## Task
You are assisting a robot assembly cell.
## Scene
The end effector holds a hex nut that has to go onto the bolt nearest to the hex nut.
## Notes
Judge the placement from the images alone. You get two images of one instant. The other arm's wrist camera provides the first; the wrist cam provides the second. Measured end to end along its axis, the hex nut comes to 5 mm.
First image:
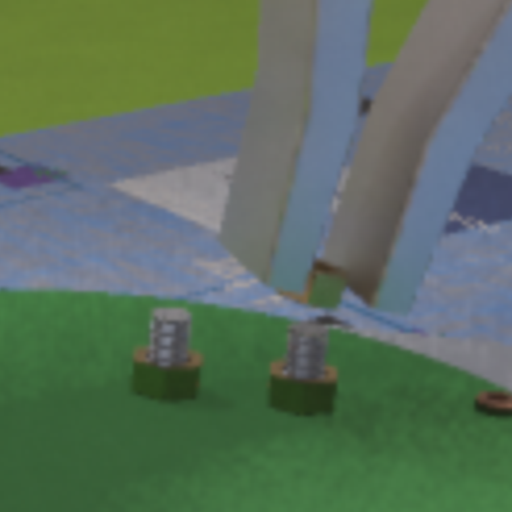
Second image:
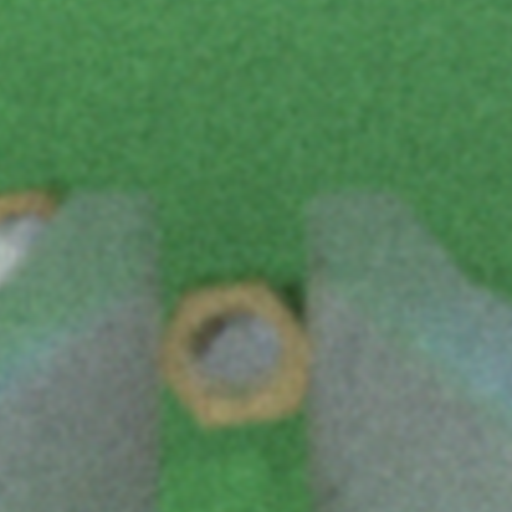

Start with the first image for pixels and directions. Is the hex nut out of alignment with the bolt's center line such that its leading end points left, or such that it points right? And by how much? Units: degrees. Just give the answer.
Left, 11.1°
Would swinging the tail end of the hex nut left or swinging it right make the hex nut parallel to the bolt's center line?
Left
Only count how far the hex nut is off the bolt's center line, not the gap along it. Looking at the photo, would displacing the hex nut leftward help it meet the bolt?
No
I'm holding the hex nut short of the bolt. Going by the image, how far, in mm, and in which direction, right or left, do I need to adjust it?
1.0 mm, right
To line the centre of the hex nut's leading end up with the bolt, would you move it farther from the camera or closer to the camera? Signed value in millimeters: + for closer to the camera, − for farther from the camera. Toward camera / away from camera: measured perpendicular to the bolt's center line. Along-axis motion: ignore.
4.0
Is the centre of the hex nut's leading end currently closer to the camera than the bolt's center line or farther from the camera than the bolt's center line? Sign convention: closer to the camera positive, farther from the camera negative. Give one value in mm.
-4.0
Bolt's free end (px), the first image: [309, 327]
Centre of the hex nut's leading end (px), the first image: [305, 297]
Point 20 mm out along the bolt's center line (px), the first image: [324, 193]
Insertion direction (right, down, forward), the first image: [-0.13, 0.96, 0.26]
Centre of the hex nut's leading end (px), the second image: [233, 336]
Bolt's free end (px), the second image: [234, 378]
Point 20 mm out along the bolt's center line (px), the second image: [169, 462]
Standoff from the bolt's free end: 3.1 mm
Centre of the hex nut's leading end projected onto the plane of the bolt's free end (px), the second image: [242, 325]
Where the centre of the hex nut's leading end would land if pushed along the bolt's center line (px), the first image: [303, 318]
